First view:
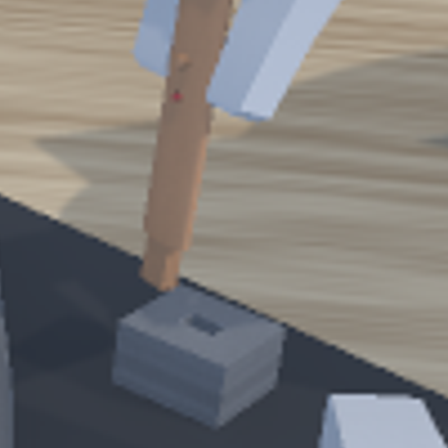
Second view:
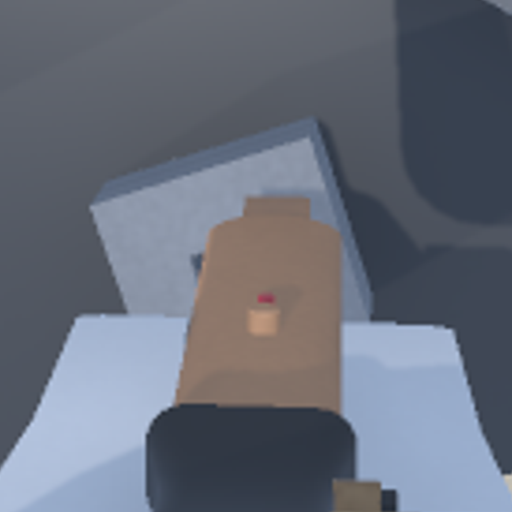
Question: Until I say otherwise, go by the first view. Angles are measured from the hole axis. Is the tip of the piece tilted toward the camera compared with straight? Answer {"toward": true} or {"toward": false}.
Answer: {"toward": true}

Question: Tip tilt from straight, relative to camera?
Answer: 4° toward the camera.

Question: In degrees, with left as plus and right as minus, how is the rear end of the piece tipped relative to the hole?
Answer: -2°

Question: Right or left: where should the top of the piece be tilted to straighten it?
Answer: left

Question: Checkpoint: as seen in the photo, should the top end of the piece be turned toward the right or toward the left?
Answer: left

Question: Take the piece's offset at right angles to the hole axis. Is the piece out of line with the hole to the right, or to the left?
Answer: left

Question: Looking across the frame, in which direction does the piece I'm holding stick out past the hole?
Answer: To the left.

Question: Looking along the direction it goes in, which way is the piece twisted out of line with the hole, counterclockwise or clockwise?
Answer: It's twisted 20° clockwise out of line.

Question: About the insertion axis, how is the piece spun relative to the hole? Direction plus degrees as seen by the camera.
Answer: CW 20°

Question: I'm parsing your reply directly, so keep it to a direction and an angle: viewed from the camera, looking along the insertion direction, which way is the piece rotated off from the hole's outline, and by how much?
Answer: clockwise 20°
